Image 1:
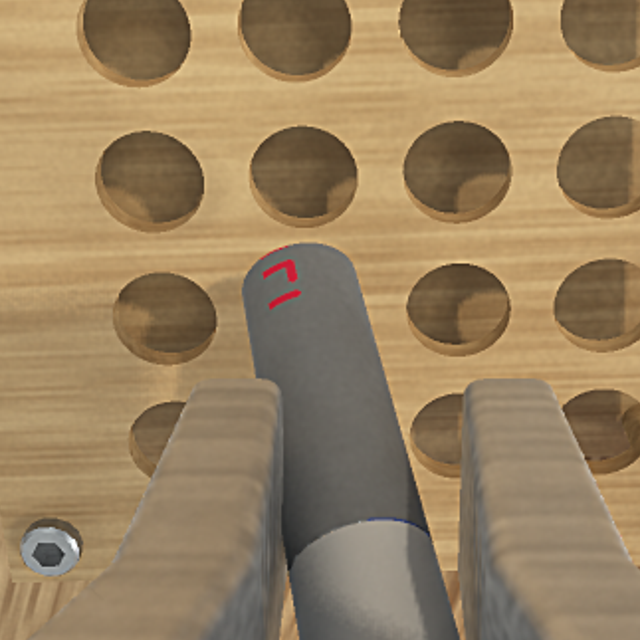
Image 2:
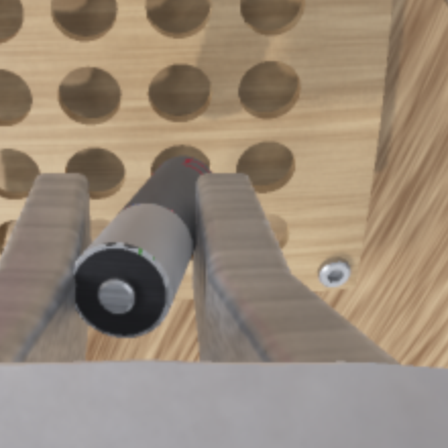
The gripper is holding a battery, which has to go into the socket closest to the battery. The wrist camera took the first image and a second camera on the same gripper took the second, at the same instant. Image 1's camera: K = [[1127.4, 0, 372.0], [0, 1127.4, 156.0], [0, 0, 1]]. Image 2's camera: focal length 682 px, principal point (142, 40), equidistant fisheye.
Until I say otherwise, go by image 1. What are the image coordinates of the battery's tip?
(299, 283)
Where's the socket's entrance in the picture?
(303, 177)
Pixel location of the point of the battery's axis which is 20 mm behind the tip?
(339, 461)
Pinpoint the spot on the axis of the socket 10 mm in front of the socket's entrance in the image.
(297, 216)
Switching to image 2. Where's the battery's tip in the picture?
(184, 187)
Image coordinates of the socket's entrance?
(181, 171)
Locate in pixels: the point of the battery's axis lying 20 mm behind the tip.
(162, 223)
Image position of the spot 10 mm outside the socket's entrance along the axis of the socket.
(184, 202)
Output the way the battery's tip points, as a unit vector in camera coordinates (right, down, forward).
[0.21, -0.03, 0.98]
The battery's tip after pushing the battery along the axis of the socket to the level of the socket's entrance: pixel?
(180, 147)
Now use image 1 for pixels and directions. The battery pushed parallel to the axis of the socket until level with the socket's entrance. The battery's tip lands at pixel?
(307, 224)
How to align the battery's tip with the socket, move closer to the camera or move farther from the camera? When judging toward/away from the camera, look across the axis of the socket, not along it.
Closer
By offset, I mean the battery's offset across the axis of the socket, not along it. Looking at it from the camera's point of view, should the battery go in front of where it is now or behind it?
front
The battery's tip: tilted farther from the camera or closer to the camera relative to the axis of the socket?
Closer
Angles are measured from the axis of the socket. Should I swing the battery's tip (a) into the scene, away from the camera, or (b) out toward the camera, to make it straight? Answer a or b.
a
